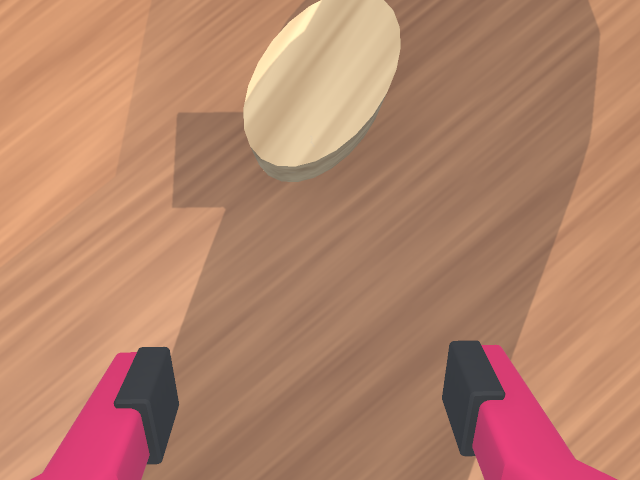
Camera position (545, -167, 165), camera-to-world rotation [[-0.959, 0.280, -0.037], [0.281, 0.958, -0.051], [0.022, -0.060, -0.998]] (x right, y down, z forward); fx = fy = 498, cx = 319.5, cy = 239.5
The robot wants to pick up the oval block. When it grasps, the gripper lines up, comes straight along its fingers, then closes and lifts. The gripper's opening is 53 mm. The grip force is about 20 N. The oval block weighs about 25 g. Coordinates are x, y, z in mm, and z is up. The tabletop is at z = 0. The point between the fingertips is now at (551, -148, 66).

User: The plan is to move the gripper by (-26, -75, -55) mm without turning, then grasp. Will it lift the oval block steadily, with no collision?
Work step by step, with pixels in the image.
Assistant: Open fingertips: (239, 82) and (406, 81)
Their height above the table: 10 mm
Way in: clear.
The fingers overlap it by 21 mm from their tips.
Width at the pads: 44 mm
Once gripped, the pads press on it about 5° from head-on.
Weight: about 25 g
Center of mass: (321, 93)
The pads can hold that.
Answer: Yes
